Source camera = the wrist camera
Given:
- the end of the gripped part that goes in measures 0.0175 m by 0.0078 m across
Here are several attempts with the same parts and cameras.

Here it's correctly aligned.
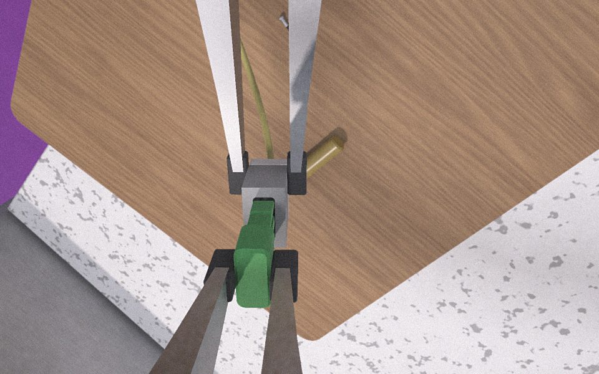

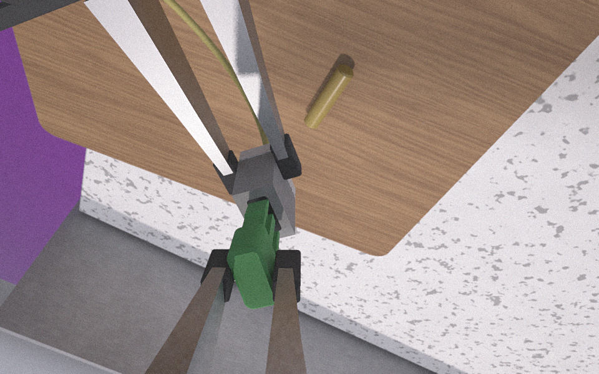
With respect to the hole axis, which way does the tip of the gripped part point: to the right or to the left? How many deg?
3 deg right
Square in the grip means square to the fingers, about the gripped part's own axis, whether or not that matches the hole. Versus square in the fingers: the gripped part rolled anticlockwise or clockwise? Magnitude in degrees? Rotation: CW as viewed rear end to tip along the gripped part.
16 deg anticlockwise
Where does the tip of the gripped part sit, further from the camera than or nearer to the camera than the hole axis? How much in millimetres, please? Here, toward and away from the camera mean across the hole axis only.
0 mm
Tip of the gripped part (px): (264, 219)
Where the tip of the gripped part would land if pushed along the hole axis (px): (264, 216)
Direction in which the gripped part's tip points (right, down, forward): [0.01, -0.40, 0.92]

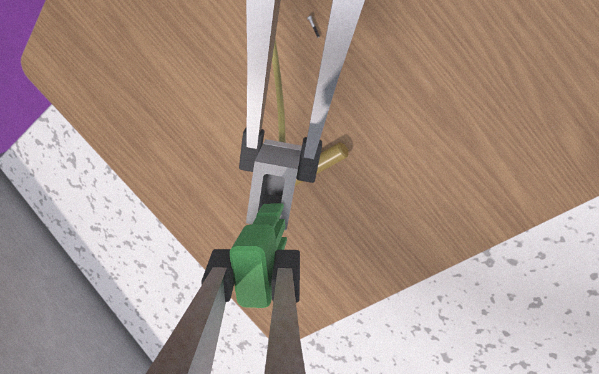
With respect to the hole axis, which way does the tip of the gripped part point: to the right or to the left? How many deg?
5 deg right
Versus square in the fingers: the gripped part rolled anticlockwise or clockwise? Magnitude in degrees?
5 deg anticlockwise
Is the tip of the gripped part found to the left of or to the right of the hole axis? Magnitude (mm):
4 mm right
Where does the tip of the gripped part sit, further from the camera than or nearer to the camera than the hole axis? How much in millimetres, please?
9 mm further
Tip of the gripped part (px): (275, 222)
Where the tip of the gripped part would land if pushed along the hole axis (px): (276, 219)
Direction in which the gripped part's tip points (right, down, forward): [0.14, -0.35, 0.92]

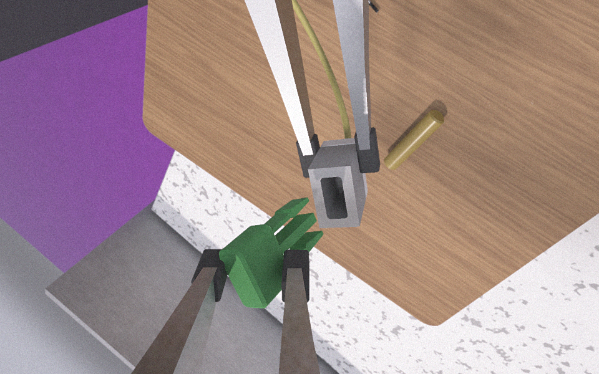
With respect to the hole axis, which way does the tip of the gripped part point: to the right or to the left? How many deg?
16 deg right
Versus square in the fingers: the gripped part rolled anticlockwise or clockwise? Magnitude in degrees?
27 deg anticlockwise
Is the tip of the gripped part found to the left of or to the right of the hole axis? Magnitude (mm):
7 mm left
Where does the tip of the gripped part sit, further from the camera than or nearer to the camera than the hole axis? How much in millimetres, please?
5 mm further
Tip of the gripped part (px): (307, 217)
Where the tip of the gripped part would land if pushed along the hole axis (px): (313, 203)
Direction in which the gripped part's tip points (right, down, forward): [0.53, -0.44, 0.73]

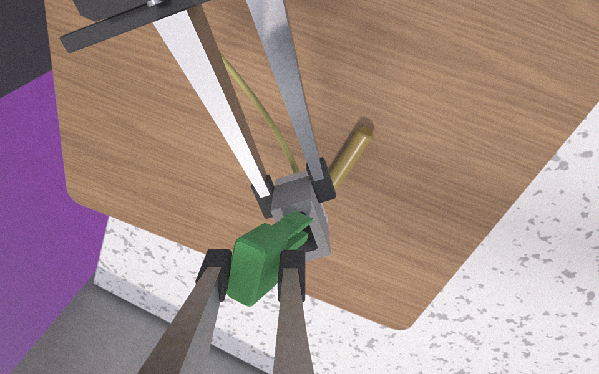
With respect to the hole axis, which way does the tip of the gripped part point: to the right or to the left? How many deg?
24 deg right
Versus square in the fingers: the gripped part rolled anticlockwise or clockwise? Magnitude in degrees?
14 deg clockwise
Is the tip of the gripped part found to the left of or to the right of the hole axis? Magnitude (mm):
1 mm left
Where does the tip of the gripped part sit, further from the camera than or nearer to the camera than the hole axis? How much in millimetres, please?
2 mm nearer
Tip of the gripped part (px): (298, 233)
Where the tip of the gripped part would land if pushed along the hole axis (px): (299, 227)
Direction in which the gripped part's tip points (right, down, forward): [0.42, -0.22, 0.88]

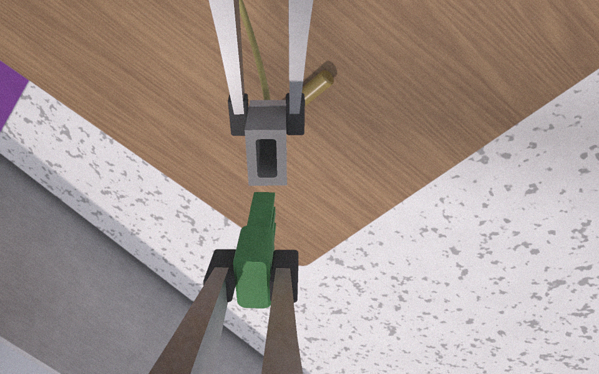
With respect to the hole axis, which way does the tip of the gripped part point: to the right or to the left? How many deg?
3 deg right
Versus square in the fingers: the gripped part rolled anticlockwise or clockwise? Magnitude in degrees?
0 deg
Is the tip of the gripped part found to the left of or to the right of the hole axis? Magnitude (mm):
1 mm right
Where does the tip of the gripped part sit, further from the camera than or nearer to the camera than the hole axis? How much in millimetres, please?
9 mm further
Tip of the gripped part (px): (265, 209)
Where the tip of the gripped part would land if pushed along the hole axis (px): (267, 178)
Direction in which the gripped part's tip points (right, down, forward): [0.03, -0.54, 0.84]

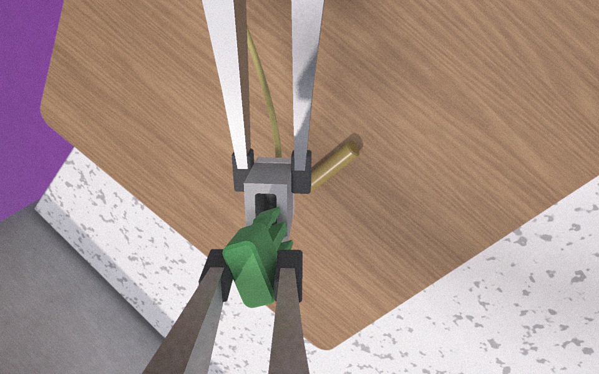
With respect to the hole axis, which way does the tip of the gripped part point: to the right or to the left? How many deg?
7 deg right
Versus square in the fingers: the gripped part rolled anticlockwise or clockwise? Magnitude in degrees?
21 deg anticlockwise
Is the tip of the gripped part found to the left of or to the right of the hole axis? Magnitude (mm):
6 mm right
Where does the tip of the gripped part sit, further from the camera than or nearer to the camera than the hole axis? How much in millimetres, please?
3 mm further
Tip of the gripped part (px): (277, 228)
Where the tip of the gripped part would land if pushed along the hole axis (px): (277, 225)
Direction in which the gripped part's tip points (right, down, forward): [0.17, -0.28, 0.95]

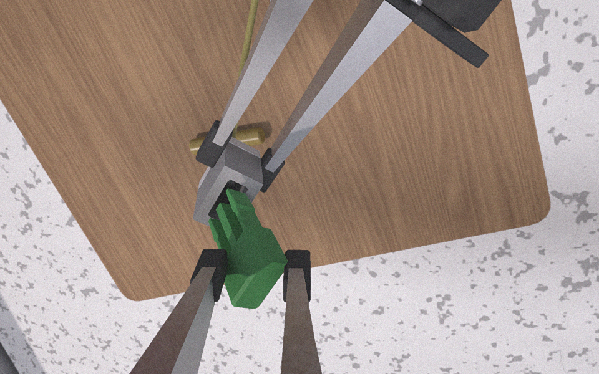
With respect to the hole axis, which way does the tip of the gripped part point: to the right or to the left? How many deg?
17 deg left
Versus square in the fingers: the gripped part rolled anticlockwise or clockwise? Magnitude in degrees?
34 deg clockwise
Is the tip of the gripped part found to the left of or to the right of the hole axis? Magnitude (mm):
0 mm
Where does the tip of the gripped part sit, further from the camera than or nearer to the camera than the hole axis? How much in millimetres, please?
0 mm
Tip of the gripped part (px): (226, 207)
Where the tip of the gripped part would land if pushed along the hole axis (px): (227, 202)
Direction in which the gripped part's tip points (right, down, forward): [-0.38, -0.57, 0.73]
